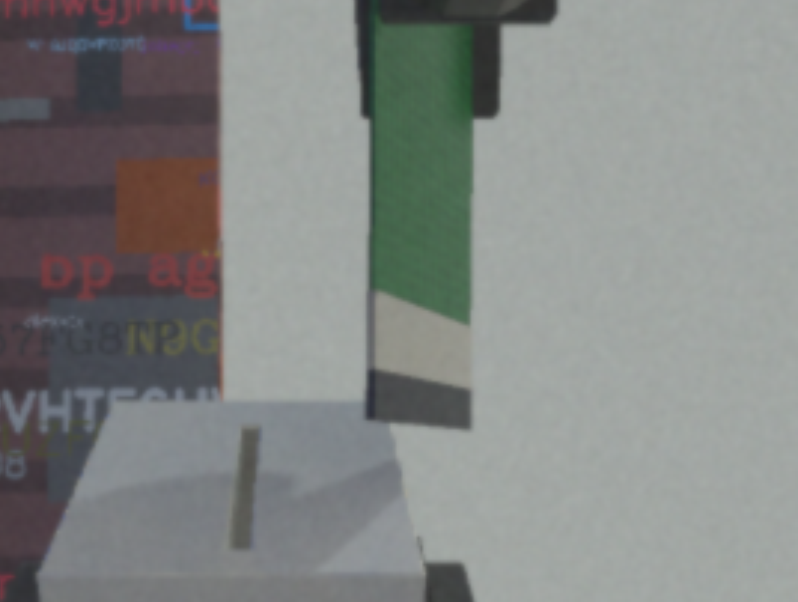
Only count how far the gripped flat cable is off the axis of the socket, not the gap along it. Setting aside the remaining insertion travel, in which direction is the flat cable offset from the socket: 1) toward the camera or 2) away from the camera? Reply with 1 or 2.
2

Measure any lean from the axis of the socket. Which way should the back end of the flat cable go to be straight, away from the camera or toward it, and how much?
Toward the camera, 24 degrees.

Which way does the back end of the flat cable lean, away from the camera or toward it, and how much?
Away from the camera, 24 degrees.

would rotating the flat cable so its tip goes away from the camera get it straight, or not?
yes

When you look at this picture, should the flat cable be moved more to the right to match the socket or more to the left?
left
